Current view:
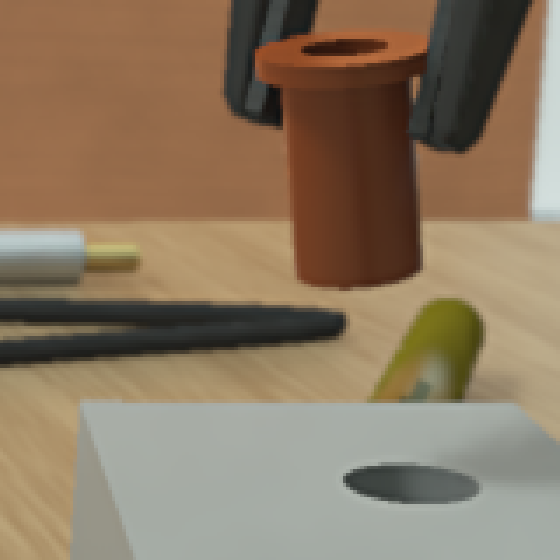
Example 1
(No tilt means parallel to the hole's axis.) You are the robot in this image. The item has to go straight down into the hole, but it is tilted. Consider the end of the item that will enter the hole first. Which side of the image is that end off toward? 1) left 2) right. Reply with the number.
2

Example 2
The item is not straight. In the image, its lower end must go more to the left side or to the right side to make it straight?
left

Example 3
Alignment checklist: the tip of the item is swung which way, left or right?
right

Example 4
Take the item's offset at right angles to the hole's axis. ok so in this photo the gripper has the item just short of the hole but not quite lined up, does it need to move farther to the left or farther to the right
farther to the right

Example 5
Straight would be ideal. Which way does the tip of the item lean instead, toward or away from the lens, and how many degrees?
Away from the lens, 7°

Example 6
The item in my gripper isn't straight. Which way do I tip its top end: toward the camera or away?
Away from the camera.

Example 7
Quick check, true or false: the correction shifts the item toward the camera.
True

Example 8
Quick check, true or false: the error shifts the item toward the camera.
False
